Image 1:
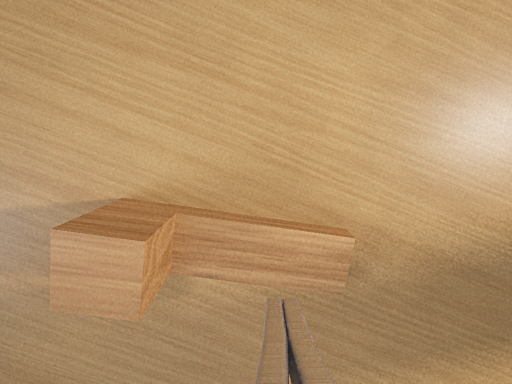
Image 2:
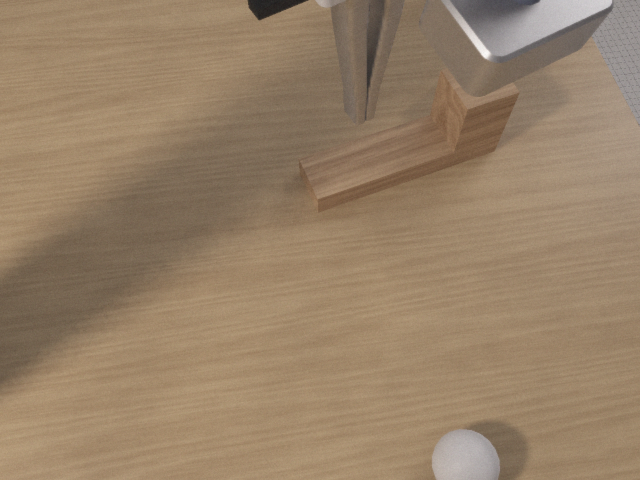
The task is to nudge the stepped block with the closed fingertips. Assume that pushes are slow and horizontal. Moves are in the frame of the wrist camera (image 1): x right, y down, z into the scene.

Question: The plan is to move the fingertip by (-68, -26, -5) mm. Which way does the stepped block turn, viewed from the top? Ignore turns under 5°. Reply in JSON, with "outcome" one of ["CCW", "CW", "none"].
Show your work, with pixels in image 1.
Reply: The push goes from (282, 314) to (119, 257).
In image 1, it goes mostly left.
The center of mass is at (191, 249). Projected to the push's height, it's at (174, 277).
The push's line passes through the center of mass.
Pushing left, through the center of mass, slides it with almost no turn.
Answer: {"outcome": "none"}

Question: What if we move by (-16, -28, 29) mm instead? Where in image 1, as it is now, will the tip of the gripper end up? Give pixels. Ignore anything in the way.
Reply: (246, 238)

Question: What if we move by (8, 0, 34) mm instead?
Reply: (291, 287)

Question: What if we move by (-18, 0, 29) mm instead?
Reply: (242, 290)

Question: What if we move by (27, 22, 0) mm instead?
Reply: (343, 365)
